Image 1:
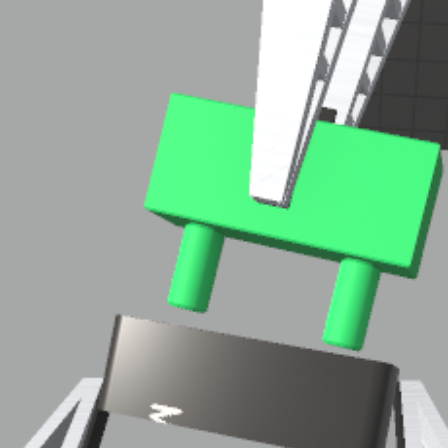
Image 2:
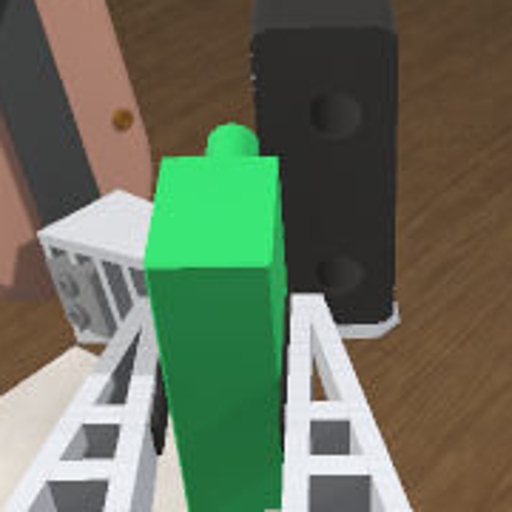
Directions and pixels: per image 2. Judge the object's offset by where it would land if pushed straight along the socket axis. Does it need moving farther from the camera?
No.
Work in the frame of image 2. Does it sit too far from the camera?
Yes.
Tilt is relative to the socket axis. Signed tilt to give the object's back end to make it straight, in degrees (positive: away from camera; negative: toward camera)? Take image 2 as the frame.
-4°
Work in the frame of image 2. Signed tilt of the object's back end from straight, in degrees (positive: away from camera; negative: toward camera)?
+4°
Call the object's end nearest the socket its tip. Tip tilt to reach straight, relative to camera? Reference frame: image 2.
4° away from the camera.
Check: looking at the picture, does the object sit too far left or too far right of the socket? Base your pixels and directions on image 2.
Too far left
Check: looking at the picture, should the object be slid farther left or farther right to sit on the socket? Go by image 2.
Farther right
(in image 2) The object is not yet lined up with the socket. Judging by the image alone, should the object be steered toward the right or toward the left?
Toward the right
